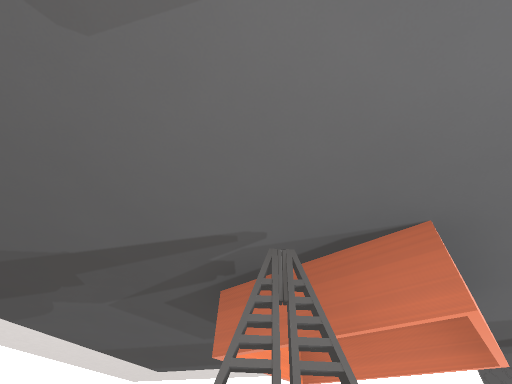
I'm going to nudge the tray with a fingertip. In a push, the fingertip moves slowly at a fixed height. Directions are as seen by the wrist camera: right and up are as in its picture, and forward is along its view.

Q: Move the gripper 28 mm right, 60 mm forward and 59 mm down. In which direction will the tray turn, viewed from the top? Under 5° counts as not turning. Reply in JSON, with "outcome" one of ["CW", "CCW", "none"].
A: {"outcome": "CCW"}
